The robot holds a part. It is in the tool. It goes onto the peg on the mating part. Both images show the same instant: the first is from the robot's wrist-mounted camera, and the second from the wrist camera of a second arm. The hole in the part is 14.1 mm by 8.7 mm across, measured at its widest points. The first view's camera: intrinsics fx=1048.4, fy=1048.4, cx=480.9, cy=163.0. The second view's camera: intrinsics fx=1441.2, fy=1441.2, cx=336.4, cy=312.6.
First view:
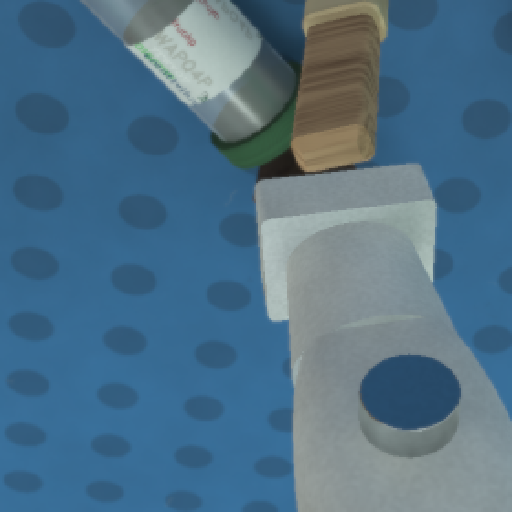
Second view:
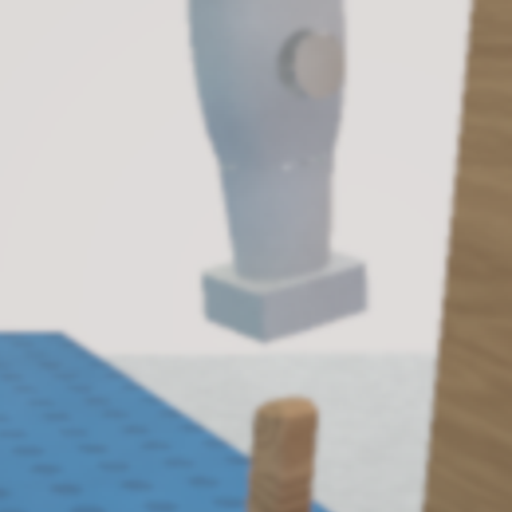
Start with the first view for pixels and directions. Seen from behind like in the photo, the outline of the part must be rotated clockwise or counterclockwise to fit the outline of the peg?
counterclockwise
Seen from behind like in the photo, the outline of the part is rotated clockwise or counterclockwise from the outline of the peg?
clockwise
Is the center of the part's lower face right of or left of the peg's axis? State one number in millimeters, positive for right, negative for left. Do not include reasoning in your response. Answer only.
+2.2
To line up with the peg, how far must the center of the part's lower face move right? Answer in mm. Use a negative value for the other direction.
-2.2
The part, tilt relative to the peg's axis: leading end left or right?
left
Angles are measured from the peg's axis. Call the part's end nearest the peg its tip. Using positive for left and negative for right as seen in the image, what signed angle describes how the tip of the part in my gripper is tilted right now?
12.3°
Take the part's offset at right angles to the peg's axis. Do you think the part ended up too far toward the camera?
Yes
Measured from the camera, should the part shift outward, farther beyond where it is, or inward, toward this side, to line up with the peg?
Outward
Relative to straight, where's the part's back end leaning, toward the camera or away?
It's leaning toward the camera.
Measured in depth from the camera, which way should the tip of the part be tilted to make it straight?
Toward the camera
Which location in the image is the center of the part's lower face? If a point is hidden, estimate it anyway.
[340, 221]
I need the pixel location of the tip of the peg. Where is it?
[332, 156]
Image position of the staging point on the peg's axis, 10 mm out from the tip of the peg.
[328, 196]
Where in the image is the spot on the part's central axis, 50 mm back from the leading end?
[413, 494]
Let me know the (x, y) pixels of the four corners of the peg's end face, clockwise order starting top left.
[301, 153], [355, 141], [362, 159], [309, 170]
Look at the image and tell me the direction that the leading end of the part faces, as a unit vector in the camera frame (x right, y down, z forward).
[-0.27, -0.58, 0.77]
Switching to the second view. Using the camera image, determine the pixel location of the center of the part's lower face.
[286, 315]
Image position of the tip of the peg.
[287, 400]
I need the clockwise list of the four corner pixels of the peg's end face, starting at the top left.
[264, 401], [293, 394], [310, 398], [282, 405]
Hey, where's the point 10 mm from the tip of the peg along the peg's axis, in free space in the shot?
[292, 346]
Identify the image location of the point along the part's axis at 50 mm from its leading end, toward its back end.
[268, 39]
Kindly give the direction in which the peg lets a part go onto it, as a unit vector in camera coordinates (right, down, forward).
[-0.08, 0.98, 0.16]
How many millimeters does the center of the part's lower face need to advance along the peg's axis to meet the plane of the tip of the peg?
16.1 mm
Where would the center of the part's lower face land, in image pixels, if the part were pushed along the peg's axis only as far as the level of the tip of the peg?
[279, 401]
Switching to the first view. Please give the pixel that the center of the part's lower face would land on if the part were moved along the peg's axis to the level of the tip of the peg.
[346, 154]
